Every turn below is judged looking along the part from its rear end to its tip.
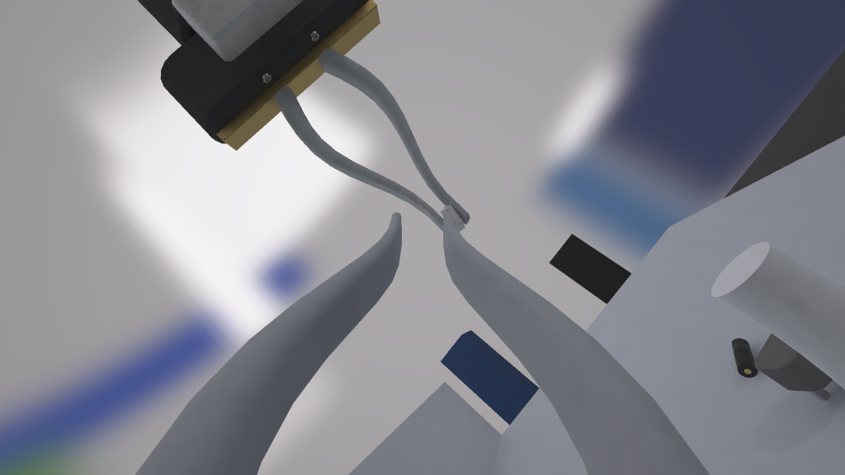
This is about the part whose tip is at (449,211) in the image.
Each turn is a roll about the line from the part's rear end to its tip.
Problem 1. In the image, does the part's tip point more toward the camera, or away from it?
toward
